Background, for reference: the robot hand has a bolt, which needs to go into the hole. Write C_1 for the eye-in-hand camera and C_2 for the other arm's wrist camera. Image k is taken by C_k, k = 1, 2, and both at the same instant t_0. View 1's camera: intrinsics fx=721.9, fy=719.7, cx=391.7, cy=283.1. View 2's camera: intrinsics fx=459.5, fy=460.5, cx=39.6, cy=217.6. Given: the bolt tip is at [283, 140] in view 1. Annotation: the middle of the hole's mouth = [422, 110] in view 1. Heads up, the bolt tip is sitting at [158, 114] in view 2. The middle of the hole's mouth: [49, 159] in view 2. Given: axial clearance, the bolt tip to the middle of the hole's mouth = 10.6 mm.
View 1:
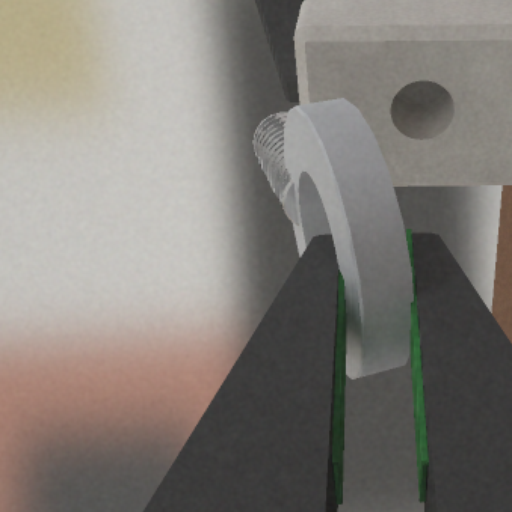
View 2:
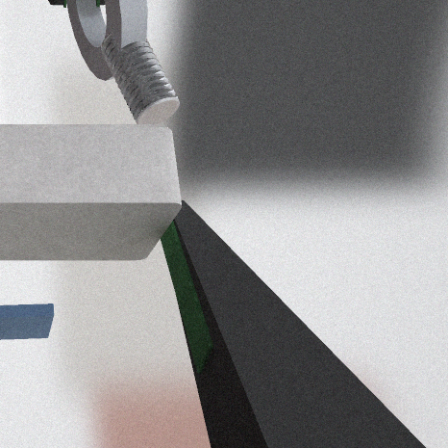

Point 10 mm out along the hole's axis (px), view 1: [425, 138]
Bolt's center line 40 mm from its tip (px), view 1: [362, 276]
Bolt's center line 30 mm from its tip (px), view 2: [104, 7]
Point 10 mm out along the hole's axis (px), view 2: [49, 117]
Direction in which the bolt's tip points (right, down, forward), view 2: [0.33, 0.89, -0.32]
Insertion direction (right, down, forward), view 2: [0.00, 0.92, -0.39]
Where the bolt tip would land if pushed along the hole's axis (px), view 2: [163, 158]
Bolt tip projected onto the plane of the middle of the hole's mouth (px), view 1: [289, 110]
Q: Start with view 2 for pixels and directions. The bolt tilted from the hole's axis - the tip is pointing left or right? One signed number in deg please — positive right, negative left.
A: 19
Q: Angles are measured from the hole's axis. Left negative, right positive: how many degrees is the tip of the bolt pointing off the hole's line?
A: 19°
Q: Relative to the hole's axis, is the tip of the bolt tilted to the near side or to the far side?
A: Far side
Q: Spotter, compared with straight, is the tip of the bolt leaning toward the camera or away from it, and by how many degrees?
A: Away from the camera, 6°
